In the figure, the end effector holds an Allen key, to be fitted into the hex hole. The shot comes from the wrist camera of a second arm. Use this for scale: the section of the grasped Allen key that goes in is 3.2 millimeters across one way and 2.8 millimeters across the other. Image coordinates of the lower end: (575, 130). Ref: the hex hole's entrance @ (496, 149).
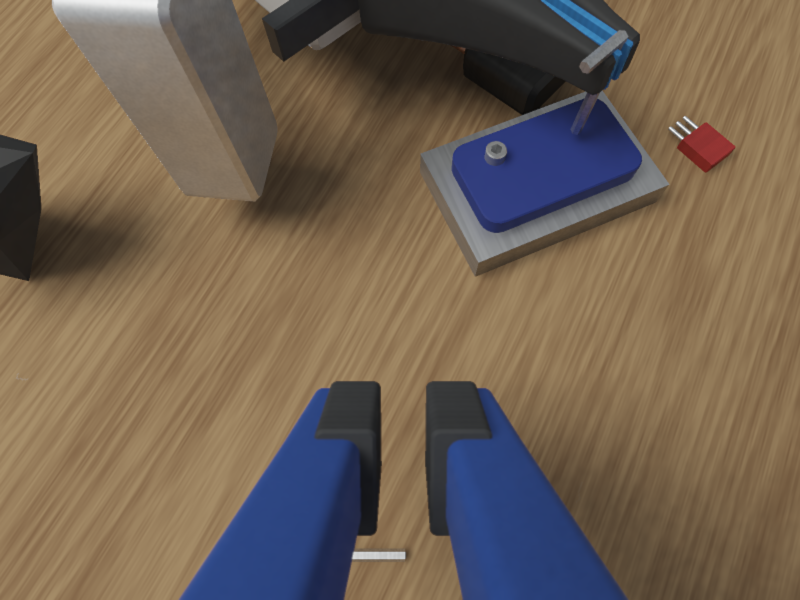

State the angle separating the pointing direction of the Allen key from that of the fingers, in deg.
93
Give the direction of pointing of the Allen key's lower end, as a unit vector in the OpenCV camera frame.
[0.00, 0.34, 0.94]
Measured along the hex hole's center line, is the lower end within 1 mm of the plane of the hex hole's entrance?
Yes
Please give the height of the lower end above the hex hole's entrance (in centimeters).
0.02
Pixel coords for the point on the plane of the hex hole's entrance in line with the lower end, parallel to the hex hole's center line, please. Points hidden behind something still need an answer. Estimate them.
(575, 131)
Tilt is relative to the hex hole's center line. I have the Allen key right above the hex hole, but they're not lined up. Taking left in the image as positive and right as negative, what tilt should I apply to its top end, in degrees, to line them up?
2°
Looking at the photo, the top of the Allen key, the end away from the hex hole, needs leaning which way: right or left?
left
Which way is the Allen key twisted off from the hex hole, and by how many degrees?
Counterclockwise, 20°
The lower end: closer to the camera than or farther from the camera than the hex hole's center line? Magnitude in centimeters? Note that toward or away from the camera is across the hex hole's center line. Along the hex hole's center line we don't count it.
1.35 cm farther
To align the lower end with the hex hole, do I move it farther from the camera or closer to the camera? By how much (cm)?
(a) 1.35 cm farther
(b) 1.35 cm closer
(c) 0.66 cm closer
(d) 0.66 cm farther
b
